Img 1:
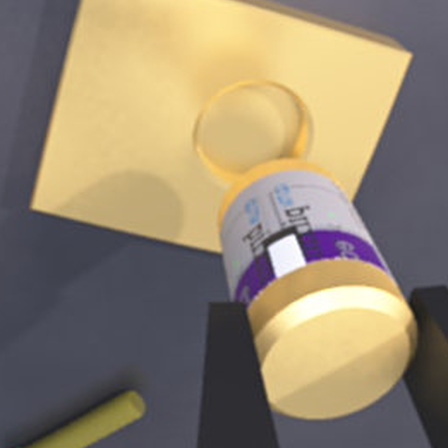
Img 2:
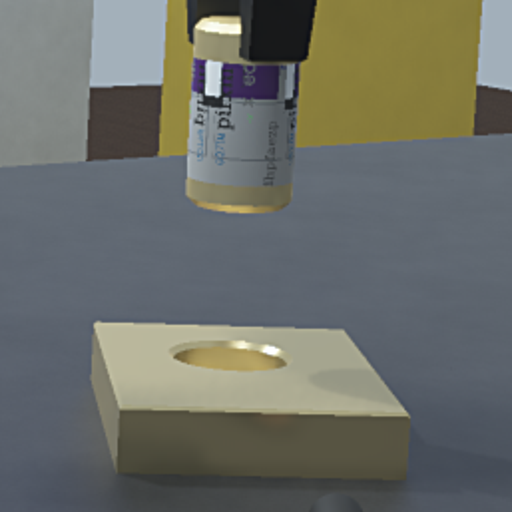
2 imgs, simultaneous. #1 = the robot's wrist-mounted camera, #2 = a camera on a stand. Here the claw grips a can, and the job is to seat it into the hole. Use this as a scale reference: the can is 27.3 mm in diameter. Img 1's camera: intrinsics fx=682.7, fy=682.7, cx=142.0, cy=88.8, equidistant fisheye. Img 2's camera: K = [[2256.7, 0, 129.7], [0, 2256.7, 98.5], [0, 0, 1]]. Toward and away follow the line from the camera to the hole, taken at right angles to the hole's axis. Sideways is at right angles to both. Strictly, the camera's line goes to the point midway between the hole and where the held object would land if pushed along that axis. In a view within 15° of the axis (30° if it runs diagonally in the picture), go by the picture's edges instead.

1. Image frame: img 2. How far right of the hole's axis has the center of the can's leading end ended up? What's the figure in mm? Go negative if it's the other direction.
0

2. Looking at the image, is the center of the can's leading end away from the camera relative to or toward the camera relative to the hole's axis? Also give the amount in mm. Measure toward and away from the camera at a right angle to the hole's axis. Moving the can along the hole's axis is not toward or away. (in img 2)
toward, 1 mm
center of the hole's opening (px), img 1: (253, 138)
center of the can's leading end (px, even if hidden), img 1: (281, 213)
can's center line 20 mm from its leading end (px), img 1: (301, 267)
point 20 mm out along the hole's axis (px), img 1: (267, 172)
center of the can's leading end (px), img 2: (238, 204)
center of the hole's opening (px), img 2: (230, 355)
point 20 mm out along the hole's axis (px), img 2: (235, 280)
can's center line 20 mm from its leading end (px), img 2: (242, 127)
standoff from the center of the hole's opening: 40 mm
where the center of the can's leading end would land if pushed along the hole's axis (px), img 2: (229, 355)
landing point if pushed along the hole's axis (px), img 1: (252, 137)
